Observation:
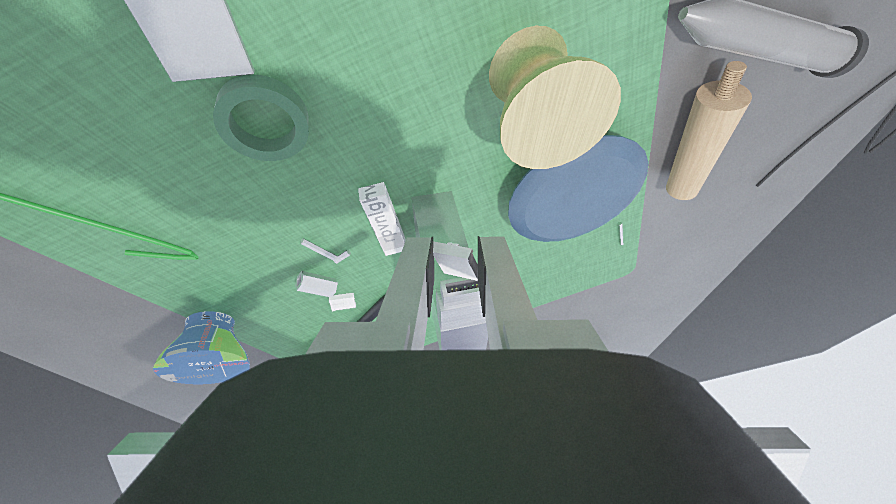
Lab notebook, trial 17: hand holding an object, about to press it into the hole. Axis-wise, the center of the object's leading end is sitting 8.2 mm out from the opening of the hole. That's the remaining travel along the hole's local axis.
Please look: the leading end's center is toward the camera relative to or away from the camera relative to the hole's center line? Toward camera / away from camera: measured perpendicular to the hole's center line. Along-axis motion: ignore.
away
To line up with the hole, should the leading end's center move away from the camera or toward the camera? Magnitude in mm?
toward, 1 mm
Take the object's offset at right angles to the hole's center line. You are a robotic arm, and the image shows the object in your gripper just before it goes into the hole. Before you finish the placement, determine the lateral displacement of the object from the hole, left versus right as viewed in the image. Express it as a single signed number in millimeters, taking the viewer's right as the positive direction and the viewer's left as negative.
-1 mm
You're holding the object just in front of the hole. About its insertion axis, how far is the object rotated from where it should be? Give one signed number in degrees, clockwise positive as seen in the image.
+35.2°
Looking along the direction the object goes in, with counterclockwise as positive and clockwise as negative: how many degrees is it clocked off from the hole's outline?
-35.2°
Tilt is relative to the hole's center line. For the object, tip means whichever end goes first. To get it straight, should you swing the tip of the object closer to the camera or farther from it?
closer
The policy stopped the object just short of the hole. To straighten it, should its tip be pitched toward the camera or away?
Its tip should be pitched toward the camera.
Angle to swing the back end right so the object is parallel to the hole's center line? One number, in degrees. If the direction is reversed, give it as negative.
+17.0
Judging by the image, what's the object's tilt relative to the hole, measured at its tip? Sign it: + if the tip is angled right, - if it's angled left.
17.0°
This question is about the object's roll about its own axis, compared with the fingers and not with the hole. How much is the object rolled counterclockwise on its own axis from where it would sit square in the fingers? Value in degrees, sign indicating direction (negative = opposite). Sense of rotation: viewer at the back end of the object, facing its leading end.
-22.8
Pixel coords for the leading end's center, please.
(462, 273)
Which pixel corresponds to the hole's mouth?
(464, 285)
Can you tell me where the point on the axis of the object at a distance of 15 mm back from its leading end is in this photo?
(453, 255)
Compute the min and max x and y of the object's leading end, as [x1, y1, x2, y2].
[444, 265, 481, 281]
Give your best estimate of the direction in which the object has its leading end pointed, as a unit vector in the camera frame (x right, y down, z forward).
[0.29, 0.52, 0.81]
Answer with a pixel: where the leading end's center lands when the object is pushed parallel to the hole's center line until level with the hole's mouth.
(462, 282)
